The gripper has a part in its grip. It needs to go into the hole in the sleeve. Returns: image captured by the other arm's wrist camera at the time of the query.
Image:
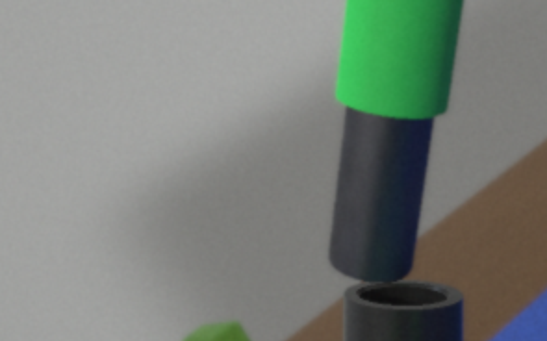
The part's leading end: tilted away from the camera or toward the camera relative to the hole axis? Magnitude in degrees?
away, 12°
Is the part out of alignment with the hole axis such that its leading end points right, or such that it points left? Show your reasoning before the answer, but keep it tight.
Leading end at [369, 264]
20 mm back along its center line: [393, 89]
If it were straight, that would be at [370, 83]
The difference has a component of 23.0 px right
At about 9.35 px/mm, that's 23.0 / 9.35 = 2.5 mm
Its rear end leans asin(2.5 / 20) = 7° that way, so its leading end points left
=> left
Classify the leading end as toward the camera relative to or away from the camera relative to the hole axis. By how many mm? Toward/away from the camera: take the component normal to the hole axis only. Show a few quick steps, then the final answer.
Leading end at [369, 264], hole at [403, 293]
Gap along the axis ≈ 3.8 mm
Pushed straight in, it lands at [369, 298]
Its miss has a component of 5.5 px toward the camera
Scale that way ≈ 2.27 px/mm
Offset = 5.5 / 2.27 = 2.4 mm
=> toward, 2.4 mm
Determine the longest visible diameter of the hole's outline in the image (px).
87 px
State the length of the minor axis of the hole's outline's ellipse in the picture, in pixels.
22 px
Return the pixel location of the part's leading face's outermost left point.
[329, 259]
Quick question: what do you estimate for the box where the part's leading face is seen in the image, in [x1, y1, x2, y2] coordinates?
[329, 246, 410, 282]
